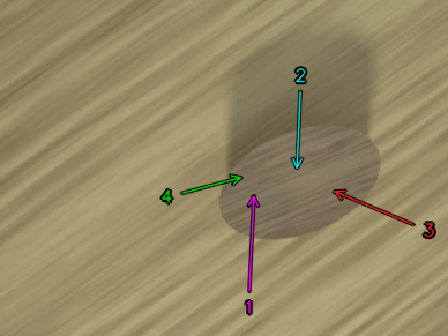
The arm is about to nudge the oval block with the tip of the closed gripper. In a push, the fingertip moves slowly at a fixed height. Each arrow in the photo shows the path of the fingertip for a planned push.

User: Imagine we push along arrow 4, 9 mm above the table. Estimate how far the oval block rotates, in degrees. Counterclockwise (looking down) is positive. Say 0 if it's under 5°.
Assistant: 0
